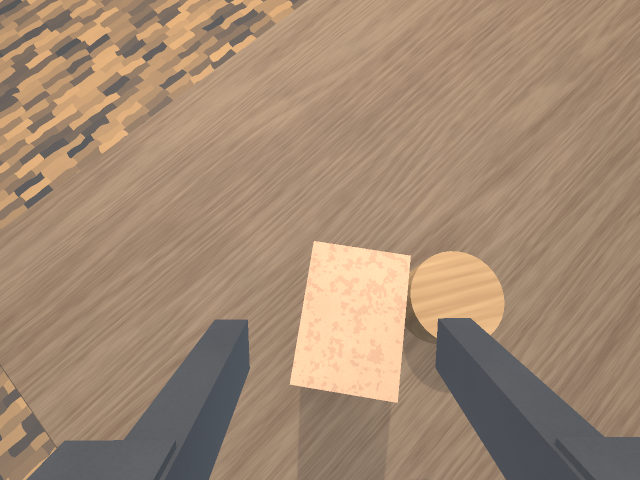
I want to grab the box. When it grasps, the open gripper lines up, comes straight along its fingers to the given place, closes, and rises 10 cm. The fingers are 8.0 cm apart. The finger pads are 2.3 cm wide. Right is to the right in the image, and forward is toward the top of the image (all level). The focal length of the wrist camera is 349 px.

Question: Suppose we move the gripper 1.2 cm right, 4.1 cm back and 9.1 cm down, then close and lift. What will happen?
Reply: The fingers miss it, and close on air.

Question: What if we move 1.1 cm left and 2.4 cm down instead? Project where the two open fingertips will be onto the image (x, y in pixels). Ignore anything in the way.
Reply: (237, 342) and (398, 341)
